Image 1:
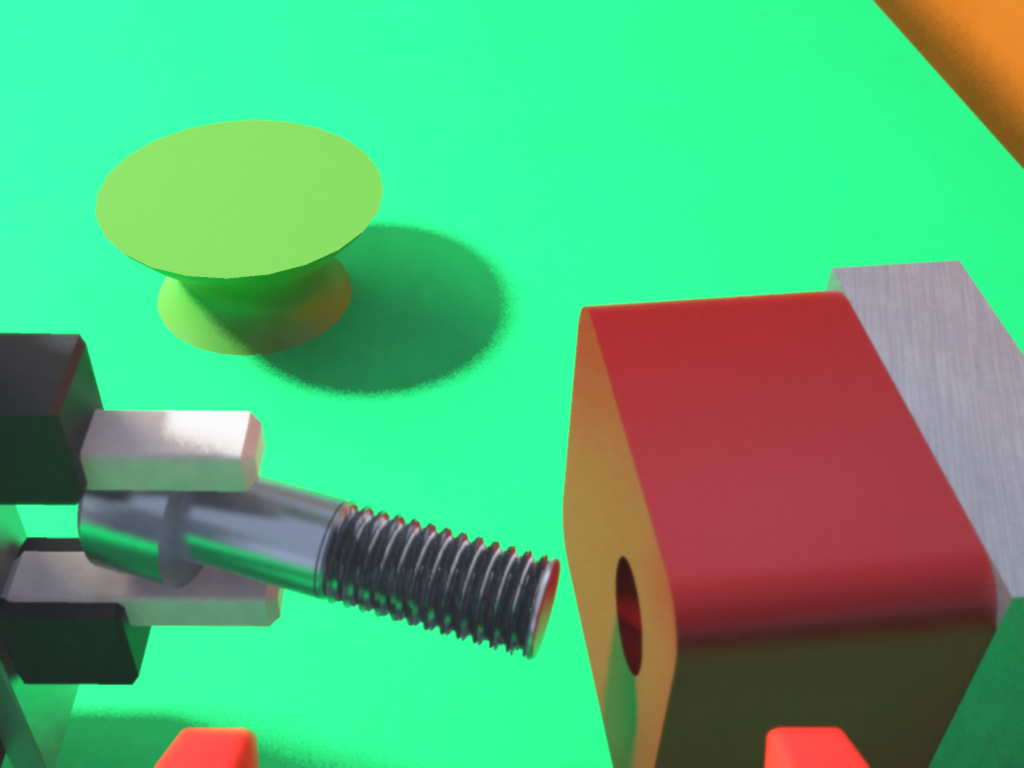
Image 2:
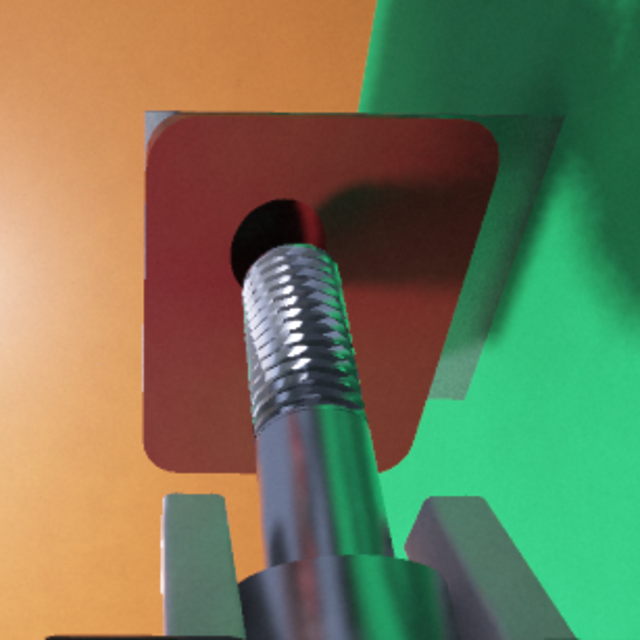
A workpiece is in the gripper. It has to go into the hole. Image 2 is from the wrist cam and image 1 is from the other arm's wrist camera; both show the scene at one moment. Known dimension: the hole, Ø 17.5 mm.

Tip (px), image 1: (547, 609)
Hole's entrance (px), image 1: (628, 615)
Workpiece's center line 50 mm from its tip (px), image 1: (237, 522)
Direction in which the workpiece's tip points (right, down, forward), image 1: [0.96, 0.24, -0.17]
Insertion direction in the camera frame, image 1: [0.99, -0.07, 0.12]
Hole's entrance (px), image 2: (277, 252)
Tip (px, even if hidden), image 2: (289, 282)
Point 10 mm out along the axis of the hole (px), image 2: (289, 264)
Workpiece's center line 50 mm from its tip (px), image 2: (325, 549)
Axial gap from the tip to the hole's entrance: 11.8 mm
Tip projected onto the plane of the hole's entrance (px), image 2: (276, 266)
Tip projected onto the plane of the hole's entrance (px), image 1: (625, 602)
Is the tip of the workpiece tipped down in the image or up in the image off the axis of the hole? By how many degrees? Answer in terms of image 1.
Down, 21 degrees
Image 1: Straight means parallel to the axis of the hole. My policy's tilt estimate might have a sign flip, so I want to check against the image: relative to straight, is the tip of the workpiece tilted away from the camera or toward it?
The tip is tilted toward the camera.
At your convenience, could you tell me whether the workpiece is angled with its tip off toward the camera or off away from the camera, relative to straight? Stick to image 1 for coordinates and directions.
Toward
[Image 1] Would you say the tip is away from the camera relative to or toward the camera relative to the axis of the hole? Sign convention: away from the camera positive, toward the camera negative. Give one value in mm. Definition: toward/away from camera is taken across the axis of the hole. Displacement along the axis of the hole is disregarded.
1.5
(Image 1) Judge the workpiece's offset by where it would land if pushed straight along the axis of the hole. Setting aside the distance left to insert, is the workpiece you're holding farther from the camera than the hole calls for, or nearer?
Farther
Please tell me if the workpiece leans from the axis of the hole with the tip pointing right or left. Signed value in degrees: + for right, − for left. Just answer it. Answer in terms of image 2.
2
